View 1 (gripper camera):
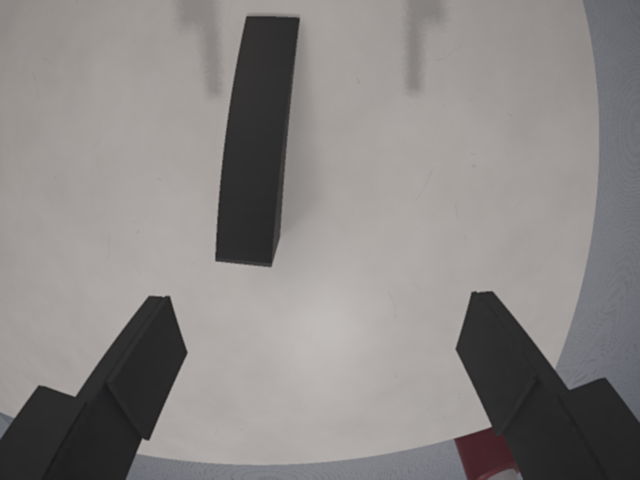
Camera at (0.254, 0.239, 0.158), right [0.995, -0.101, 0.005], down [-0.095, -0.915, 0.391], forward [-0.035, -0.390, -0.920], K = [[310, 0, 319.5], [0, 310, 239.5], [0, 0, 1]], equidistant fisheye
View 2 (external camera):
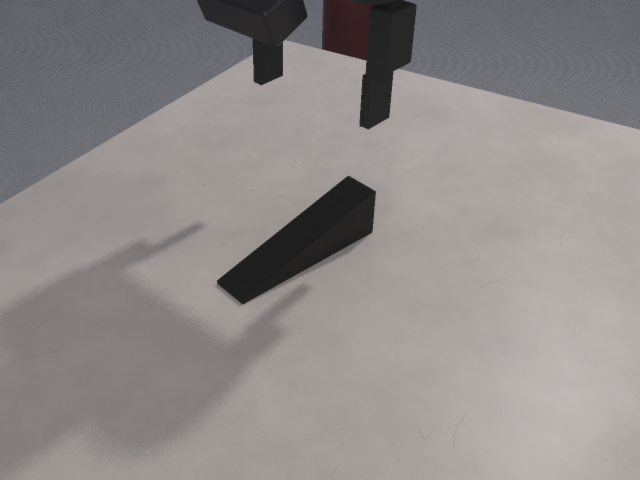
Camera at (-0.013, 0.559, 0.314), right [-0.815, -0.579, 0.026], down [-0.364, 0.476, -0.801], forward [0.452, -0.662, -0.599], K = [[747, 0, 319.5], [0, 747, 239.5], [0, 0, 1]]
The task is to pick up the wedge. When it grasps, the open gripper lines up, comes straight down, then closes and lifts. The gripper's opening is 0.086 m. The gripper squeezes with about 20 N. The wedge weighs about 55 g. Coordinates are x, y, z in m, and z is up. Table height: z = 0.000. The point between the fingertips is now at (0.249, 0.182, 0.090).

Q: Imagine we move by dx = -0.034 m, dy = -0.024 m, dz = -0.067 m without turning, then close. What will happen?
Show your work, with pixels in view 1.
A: Open fingertips: (183, 285) and (341, 286)
Their height above the table: 0.023 m
Way in: clear.
Between the pads: nothing. They close 0.007 m to the side of it.
Answer: The fingers miss it, and close on air.
